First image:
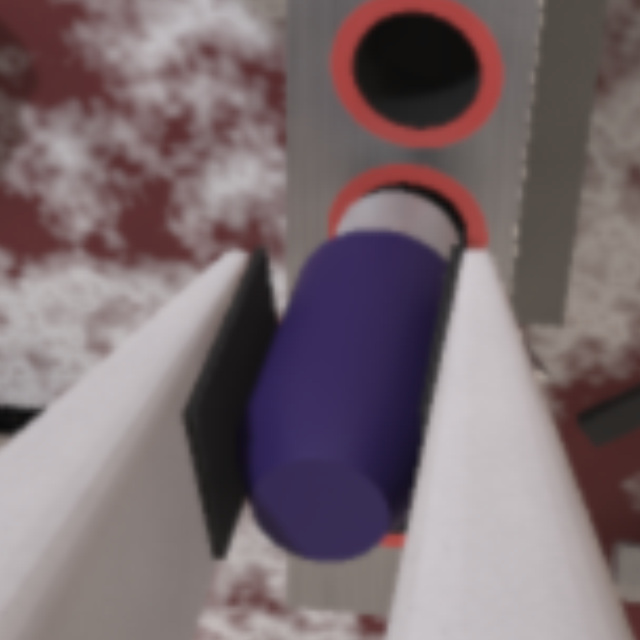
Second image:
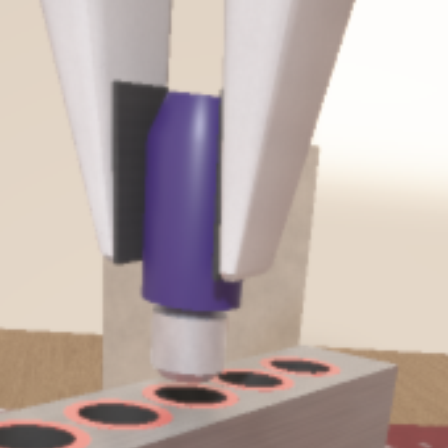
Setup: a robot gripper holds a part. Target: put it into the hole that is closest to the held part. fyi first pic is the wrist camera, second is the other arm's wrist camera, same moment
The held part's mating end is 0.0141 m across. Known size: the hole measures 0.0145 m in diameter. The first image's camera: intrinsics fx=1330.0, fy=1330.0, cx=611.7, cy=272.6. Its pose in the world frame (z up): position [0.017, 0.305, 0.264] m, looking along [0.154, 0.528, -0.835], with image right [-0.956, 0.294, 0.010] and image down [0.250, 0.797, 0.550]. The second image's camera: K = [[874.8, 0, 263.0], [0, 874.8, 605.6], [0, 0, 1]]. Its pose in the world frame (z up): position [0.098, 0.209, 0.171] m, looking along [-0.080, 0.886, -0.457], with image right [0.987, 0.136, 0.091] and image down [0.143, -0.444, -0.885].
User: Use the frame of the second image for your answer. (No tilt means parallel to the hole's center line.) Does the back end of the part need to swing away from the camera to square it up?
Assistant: Yes
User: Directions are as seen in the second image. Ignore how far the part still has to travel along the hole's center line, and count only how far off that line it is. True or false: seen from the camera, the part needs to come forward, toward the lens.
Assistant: False
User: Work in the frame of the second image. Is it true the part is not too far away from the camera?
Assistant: Yes
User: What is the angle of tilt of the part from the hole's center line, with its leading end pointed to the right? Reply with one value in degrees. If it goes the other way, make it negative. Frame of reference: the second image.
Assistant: -0.7
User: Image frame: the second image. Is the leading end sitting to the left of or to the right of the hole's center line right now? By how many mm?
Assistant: left, 1.0 mm
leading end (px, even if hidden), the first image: (400, 235)
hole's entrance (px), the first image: (408, 234)
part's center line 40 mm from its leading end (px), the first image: (335, 459)
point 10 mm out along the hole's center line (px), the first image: (397, 280)
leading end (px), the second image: (186, 375)
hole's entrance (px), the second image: (190, 395)
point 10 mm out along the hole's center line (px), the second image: (193, 343)
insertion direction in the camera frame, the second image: [-0.09, 0.88, 0.46]
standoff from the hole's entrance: 4.2 mm
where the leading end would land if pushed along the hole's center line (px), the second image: (185, 397)
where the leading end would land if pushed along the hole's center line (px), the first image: (405, 217)
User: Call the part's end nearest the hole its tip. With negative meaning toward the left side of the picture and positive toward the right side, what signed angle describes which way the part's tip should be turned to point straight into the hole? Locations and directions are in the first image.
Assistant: -1.6°
